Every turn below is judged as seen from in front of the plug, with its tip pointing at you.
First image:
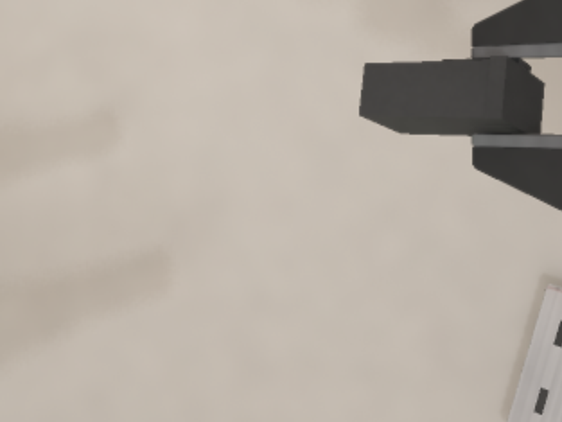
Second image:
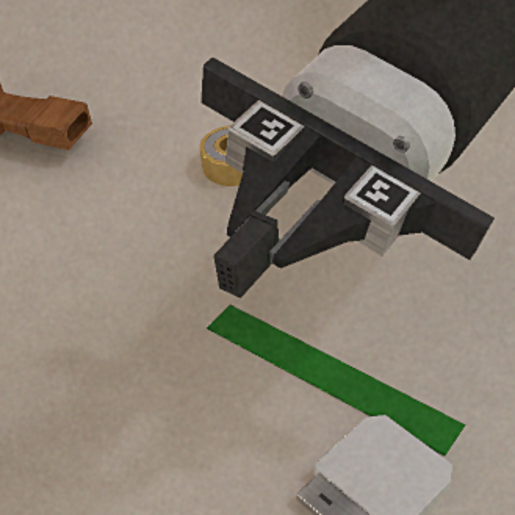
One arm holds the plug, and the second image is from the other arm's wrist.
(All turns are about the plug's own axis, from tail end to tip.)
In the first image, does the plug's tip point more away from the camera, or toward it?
away
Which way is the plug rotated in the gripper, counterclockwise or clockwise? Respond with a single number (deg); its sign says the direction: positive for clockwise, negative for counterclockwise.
-13
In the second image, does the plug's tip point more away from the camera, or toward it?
toward
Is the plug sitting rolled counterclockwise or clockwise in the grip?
counterclockwise
